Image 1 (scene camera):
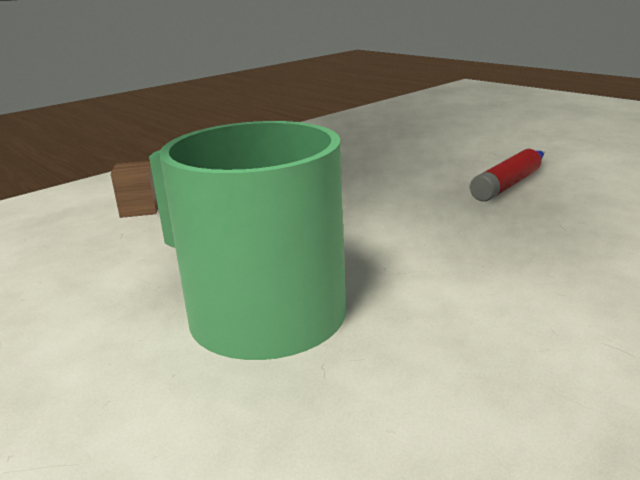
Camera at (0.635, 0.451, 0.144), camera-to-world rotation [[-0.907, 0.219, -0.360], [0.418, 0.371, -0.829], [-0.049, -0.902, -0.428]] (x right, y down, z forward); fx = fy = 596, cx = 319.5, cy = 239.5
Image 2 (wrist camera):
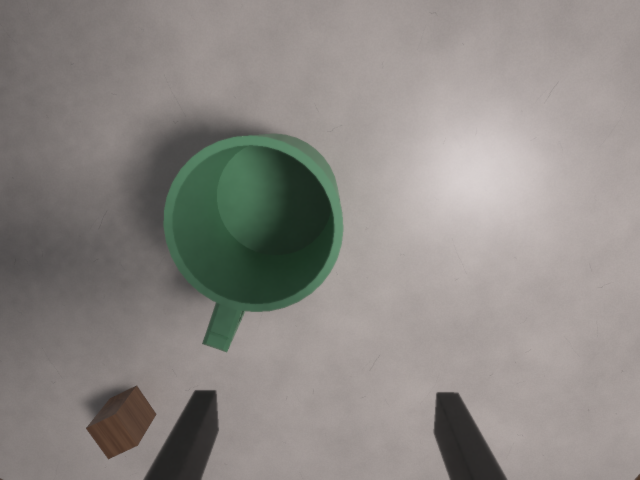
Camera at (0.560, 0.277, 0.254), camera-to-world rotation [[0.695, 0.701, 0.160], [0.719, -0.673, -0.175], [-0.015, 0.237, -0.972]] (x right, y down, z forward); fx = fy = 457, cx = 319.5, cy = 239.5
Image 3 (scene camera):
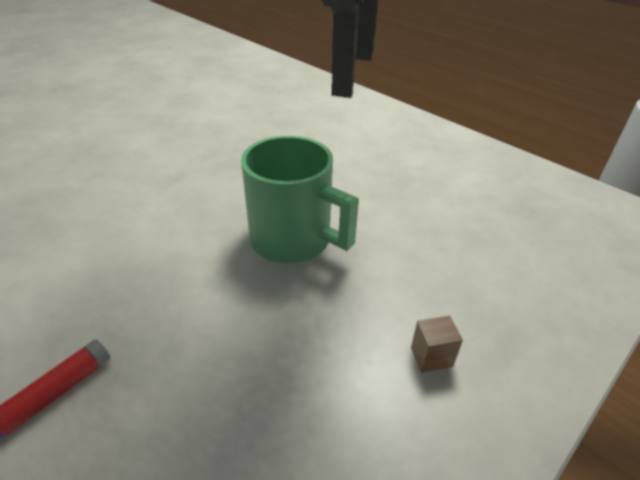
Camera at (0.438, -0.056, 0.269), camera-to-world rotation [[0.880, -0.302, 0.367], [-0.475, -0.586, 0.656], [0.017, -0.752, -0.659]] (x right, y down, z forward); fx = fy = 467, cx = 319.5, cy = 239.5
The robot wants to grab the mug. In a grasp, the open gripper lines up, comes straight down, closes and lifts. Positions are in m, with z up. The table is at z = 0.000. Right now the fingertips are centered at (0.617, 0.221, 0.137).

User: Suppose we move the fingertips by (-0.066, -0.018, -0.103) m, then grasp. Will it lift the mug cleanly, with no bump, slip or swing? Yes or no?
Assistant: Yes
